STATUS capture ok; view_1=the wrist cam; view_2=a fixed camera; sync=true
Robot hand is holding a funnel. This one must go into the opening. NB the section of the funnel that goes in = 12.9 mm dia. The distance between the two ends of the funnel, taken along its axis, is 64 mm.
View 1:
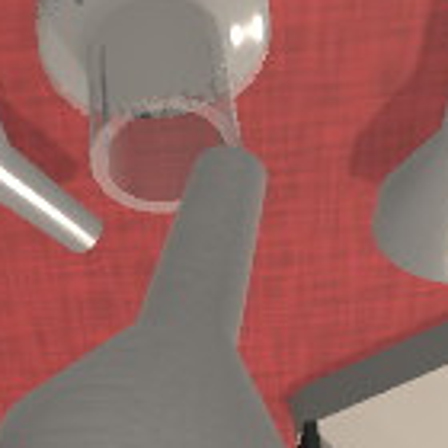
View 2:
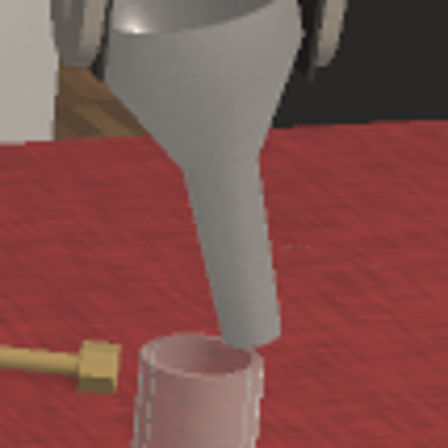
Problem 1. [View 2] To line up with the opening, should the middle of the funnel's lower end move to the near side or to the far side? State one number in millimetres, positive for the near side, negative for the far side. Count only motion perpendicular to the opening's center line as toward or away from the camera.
3
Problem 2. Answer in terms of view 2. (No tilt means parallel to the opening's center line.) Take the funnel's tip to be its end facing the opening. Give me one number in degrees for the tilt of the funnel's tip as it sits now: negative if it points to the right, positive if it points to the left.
-15°
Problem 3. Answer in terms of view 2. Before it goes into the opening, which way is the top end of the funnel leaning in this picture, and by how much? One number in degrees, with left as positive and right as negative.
15°
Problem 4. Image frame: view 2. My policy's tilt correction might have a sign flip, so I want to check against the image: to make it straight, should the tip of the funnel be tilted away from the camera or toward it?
The tip should be tilted toward the camera.
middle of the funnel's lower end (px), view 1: (229, 174)
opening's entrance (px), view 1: (165, 157)
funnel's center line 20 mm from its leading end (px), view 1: (203, 272)
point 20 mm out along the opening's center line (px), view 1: (175, 257)
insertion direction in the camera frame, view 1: [0.00, -0.74, 0.68]
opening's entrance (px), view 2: (202, 356)
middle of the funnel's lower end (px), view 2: (252, 334)
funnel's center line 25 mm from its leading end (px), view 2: (228, 205)
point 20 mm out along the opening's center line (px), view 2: (213, 249)
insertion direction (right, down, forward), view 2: [-0.13, 0.93, 0.34]
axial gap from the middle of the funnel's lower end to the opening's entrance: 4 mm
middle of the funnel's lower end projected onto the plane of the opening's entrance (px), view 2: (250, 354)
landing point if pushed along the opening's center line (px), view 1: (226, 156)
